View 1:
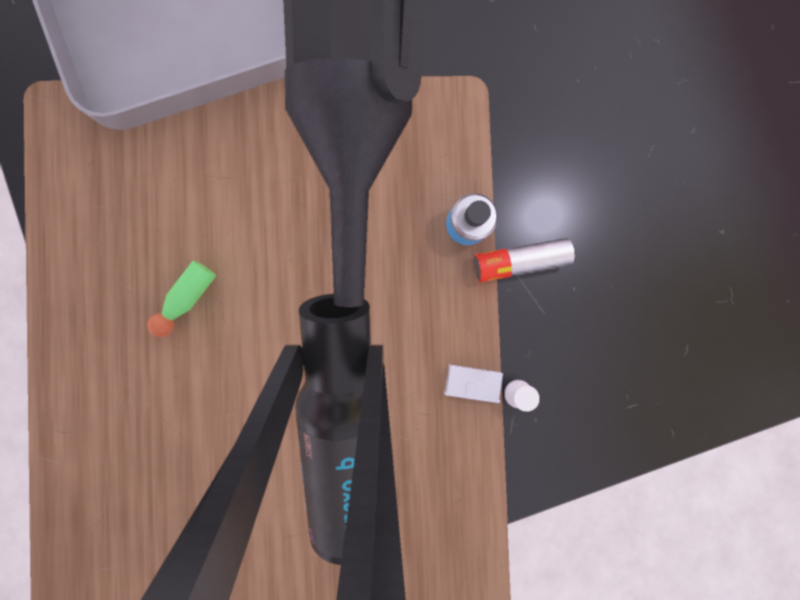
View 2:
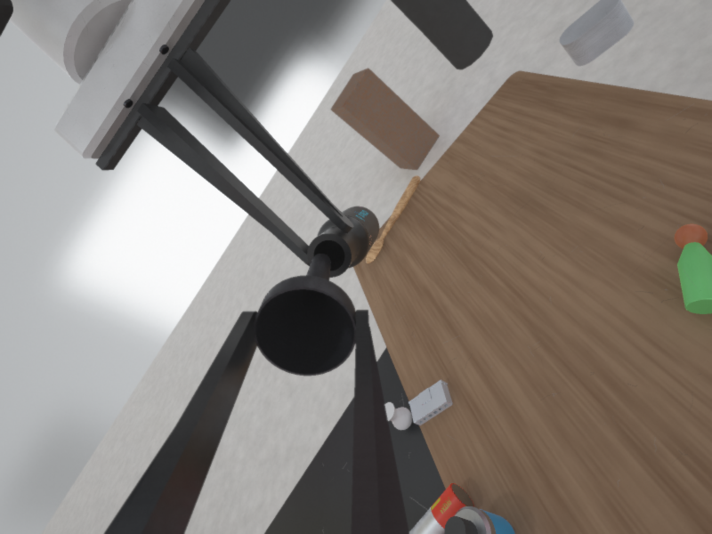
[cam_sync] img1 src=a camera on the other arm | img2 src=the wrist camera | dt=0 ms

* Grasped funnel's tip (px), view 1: x=349, y=303
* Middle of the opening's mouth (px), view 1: x=334, y=307
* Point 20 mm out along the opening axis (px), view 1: x=330, y=249
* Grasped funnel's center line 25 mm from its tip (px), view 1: x=349, y=225
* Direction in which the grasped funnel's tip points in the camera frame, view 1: [-0.03, 0.98, 0.21]
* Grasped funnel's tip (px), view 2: x=321, y=262
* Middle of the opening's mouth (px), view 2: x=329, y=255
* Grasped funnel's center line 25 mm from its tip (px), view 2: x=316, y=283
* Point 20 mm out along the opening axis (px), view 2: x=320, y=264
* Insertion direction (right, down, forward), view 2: [0.15, -0.23, 0.96]
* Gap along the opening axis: 1.7 mm
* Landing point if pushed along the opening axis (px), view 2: x=322, y=261
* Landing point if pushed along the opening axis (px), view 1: x=349, y=308
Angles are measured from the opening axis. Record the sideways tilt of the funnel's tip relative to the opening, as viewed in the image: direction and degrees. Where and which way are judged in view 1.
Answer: Left, 3°
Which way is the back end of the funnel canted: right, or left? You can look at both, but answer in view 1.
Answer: It's canted right.
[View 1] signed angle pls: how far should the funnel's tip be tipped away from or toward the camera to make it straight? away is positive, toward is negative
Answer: +12°
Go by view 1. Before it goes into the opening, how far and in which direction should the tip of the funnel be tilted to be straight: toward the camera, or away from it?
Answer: 12° away from the camera
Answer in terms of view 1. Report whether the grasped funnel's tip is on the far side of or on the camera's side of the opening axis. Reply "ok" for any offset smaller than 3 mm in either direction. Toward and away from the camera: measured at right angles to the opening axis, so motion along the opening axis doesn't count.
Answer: ok
